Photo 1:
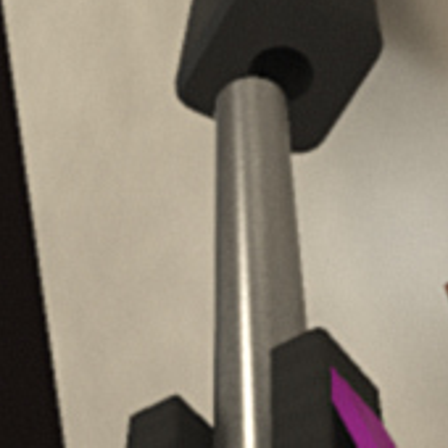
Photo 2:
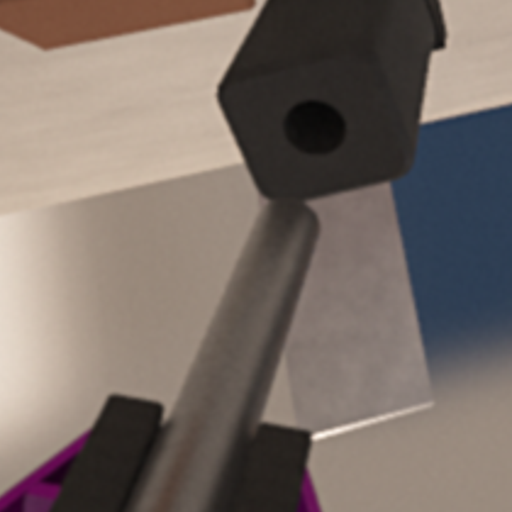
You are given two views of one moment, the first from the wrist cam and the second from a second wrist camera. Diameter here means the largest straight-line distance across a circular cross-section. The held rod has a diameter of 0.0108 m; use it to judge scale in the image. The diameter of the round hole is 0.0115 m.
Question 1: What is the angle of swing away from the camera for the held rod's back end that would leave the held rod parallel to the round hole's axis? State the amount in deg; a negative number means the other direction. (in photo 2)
7
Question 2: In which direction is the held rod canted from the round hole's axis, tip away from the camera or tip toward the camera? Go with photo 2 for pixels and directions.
Away
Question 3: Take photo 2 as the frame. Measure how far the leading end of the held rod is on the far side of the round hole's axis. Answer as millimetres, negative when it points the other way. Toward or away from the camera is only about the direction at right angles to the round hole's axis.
8.0
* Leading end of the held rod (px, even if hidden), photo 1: (250, 101)
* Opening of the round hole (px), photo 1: (280, 74)
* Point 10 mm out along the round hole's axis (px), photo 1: (280, 110)
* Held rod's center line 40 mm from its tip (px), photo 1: (261, 347)
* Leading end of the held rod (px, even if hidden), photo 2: (288, 223)
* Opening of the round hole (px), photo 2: (314, 128)
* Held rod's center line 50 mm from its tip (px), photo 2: (202, 452)
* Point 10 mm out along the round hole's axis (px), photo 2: (303, 160)
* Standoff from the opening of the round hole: 16.8 mm
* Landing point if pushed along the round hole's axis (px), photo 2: (308, 165)
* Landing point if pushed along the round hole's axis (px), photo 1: (254, 40)
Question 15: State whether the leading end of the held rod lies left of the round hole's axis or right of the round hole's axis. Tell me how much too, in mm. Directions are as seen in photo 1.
Left, 4.7 mm
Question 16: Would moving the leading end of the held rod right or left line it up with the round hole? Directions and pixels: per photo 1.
Right
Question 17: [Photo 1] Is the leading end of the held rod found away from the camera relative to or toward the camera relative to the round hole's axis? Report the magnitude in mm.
Toward, 6.5 mm
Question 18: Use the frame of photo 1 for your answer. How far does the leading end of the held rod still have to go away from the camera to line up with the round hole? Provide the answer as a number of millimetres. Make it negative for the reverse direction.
6.5
